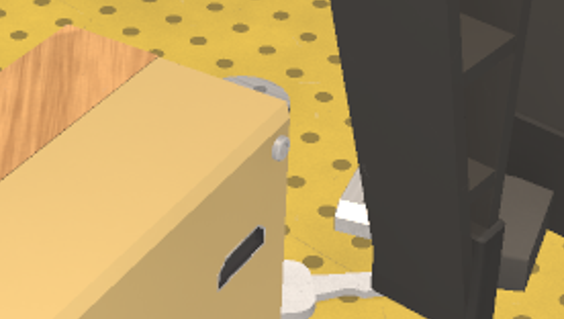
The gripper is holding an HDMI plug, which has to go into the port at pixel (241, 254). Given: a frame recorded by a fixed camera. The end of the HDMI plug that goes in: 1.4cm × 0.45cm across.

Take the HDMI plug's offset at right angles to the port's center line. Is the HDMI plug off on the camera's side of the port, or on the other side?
the camera's side
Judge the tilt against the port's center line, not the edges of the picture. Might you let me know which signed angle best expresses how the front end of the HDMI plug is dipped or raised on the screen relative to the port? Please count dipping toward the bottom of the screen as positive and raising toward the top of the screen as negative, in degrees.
+6°
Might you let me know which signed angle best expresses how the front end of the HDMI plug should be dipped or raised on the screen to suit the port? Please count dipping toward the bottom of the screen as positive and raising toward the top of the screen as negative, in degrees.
-6°
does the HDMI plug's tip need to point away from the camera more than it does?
yes
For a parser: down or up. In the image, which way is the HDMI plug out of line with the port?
up
